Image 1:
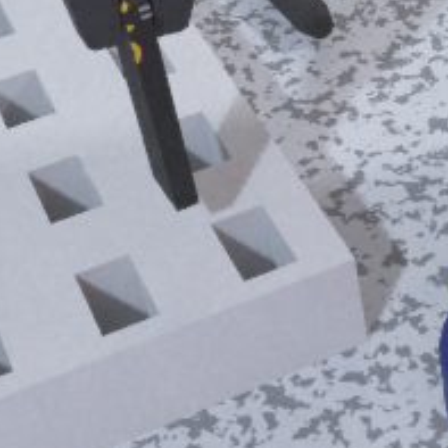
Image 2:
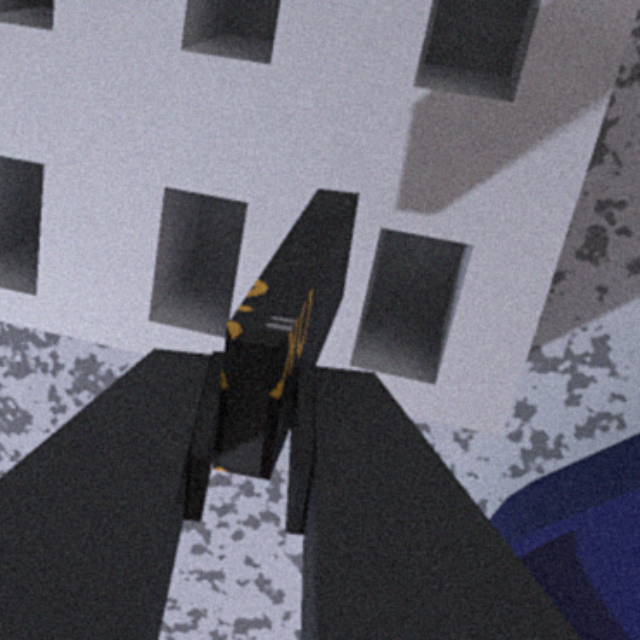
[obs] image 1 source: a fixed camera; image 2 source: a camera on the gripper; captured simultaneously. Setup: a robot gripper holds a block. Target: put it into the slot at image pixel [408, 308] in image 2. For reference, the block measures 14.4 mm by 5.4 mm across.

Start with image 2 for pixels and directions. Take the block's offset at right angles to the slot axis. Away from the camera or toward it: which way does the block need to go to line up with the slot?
away
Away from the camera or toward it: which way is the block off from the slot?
toward
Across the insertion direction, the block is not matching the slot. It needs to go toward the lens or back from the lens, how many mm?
Back from the lens, 9.9 mm.
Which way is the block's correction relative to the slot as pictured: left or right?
Right
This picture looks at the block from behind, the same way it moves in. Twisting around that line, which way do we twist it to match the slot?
Clockwise.
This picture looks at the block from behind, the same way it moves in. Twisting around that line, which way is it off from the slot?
Counterclockwise.
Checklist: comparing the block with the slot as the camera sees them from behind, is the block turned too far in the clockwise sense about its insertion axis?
No
